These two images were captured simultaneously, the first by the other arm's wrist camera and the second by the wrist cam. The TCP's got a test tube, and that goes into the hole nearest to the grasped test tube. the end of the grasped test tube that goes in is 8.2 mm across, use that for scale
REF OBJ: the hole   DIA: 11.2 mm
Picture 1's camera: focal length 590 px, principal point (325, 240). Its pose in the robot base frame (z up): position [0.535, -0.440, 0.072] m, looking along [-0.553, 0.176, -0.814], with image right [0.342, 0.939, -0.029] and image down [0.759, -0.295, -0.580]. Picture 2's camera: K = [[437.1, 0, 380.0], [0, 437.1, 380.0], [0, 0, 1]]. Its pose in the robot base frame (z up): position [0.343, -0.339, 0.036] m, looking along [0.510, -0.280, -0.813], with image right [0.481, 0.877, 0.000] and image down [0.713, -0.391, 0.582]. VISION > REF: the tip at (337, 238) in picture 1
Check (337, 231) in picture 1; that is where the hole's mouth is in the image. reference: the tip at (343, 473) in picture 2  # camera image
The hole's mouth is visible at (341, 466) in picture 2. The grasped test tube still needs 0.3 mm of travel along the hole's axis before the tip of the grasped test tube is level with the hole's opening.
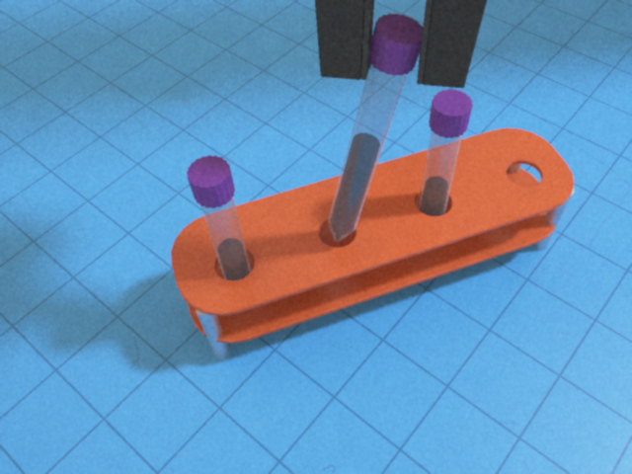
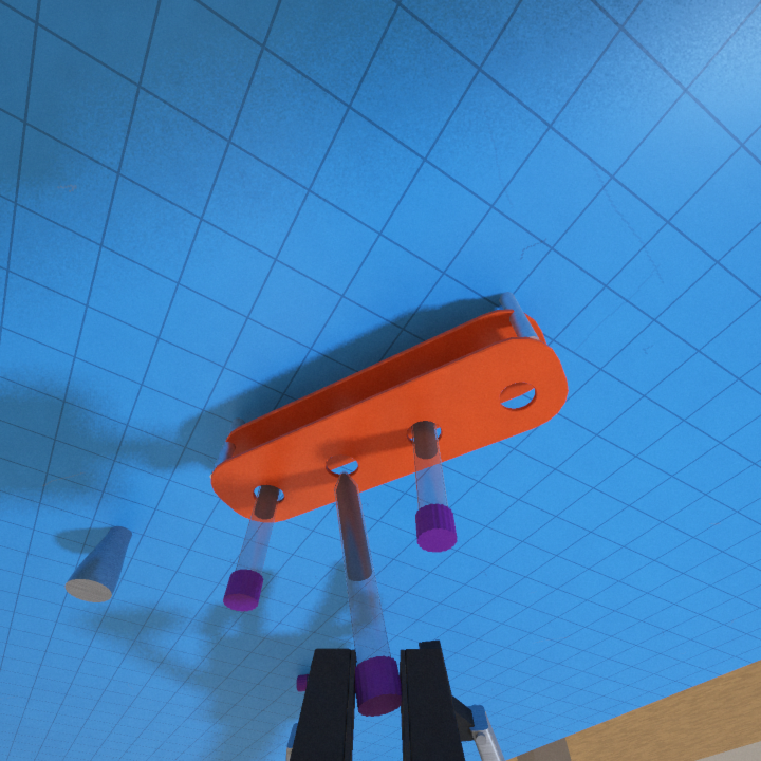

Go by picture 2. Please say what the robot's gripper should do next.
Tilt the test tube's tail end 10° left and 4° farther from the camera, pivoting on its tip. Move the test tube 2.7 mm closer to the camera. Then push it straight in.
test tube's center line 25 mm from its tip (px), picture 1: (354, 182)
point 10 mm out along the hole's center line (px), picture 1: (336, 210)
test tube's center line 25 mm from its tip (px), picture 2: (353, 531)
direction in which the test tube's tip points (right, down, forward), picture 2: [-0.18, -0.53, 0.83]
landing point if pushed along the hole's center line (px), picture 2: (343, 472)
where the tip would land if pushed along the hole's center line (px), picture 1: (337, 239)
